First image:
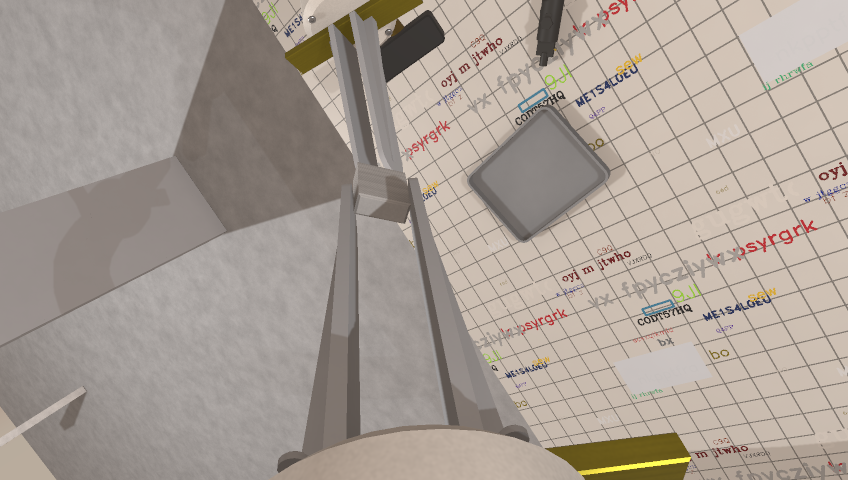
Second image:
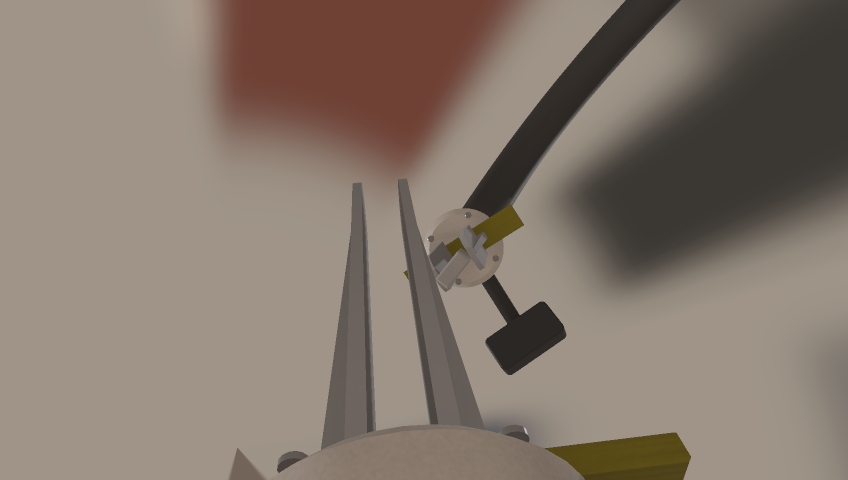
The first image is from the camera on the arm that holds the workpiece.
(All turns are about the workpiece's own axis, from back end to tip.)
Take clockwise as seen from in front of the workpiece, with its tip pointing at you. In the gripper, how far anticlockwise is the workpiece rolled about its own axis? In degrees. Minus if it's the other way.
19

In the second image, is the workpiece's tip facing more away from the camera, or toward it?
toward

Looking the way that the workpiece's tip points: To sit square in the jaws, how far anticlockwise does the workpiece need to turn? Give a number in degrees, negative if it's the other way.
19

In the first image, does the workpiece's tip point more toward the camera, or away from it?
away
